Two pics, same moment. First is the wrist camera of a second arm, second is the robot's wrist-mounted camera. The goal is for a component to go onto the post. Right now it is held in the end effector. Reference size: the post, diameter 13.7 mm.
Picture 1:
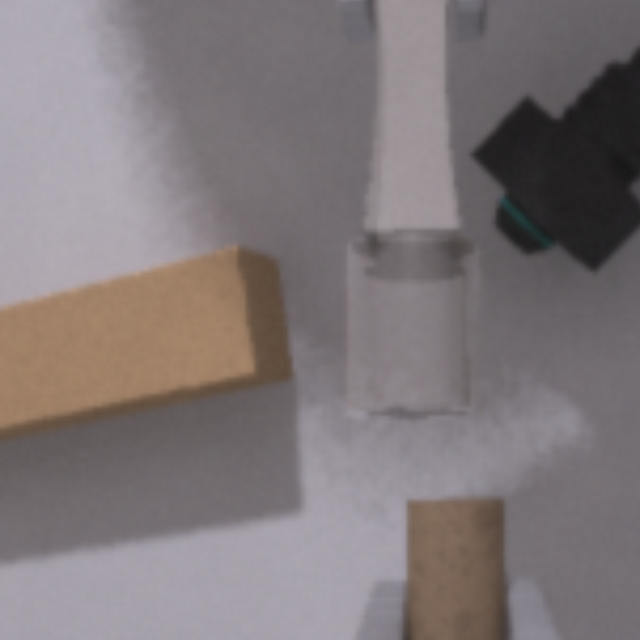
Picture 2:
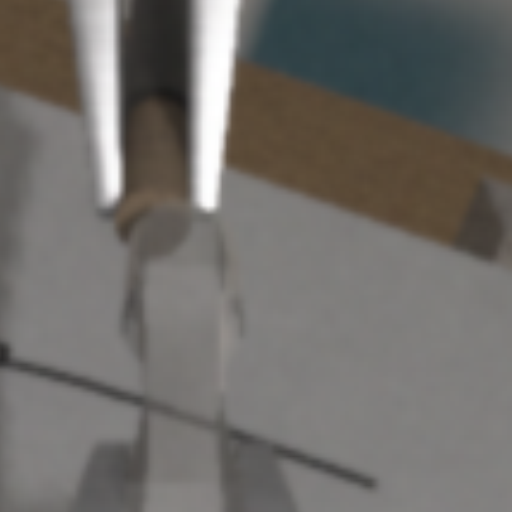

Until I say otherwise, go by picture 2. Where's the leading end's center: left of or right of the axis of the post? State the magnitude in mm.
Right, 5.3 mm
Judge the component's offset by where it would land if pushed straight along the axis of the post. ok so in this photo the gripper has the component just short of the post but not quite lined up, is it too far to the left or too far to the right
too far to the right
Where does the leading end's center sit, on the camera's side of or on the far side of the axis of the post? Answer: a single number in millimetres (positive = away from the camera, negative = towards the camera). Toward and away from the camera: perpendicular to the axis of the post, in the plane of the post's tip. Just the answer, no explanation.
-1.0
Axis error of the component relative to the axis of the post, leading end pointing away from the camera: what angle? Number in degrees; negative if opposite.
0
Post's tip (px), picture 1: (454, 499)
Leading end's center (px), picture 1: (415, 414)
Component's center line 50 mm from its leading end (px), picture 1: (413, 80)
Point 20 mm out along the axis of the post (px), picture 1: (452, 358)
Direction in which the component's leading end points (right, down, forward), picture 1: [0.01, 0.98, -0.18]
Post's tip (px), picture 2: (152, 224)
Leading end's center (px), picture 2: (182, 250)
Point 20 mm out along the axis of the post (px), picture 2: (150, 276)
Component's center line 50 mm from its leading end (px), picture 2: (183, 422)
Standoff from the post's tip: 12.0 mm
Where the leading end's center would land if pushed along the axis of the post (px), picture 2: (182, 219)
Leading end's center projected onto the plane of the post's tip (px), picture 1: (416, 500)
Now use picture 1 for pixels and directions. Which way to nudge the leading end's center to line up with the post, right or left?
Right
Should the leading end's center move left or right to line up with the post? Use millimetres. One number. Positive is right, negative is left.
5.4
